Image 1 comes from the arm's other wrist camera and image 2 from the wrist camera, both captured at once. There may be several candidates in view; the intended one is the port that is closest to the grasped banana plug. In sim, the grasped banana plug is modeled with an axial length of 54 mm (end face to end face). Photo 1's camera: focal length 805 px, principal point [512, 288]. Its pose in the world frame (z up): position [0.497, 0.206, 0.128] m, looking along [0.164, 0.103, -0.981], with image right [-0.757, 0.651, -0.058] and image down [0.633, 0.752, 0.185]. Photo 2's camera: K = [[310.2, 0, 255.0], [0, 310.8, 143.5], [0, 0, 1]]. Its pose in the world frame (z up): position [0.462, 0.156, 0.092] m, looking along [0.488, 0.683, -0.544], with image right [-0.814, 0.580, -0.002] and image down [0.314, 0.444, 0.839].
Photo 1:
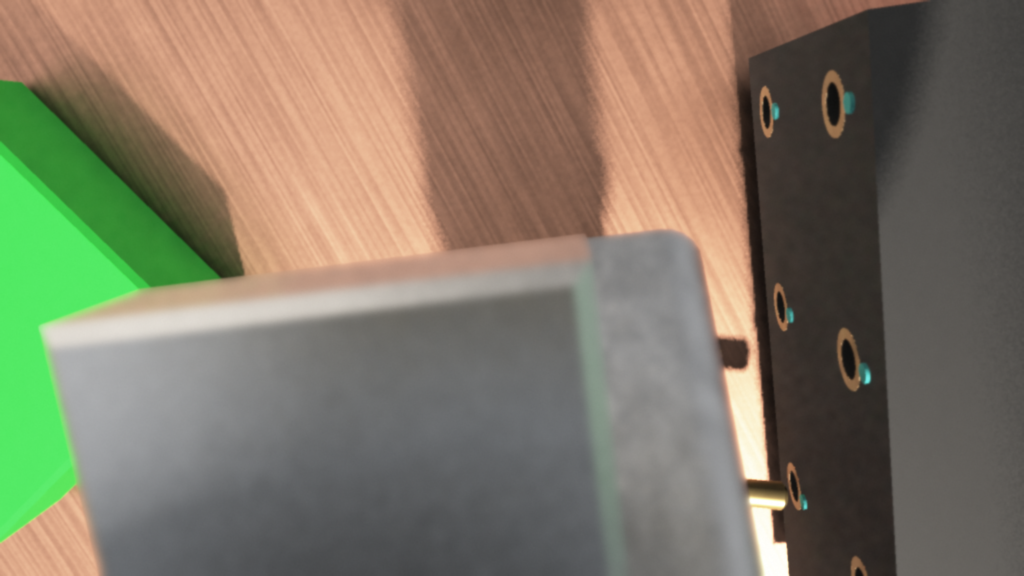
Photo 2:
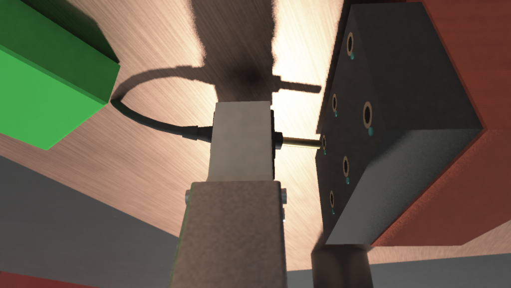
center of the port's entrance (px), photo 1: [794, 486]
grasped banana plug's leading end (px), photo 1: [785, 496]
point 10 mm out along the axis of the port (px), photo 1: [724, 492]
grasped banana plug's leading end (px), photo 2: [320, 144]
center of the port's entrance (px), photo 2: [324, 142]
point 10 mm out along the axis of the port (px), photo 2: [301, 142]
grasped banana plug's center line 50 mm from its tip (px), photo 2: [206, 134]
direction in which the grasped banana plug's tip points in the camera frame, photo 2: [0.99, 0.09, 0.14]
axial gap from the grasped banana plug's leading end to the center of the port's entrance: 1.5 mm
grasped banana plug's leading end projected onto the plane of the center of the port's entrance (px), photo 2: [323, 144]
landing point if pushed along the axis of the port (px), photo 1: [795, 495]
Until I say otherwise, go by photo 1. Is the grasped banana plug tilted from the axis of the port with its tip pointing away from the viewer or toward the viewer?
away
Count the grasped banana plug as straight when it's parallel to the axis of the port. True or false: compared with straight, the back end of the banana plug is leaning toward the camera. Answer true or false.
true
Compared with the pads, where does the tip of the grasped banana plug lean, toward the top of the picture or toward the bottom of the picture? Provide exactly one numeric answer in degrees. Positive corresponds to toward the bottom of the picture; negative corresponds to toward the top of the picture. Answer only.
+12
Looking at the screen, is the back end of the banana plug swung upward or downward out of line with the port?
upward
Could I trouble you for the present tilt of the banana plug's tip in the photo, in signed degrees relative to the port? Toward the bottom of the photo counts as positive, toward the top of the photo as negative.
+11°
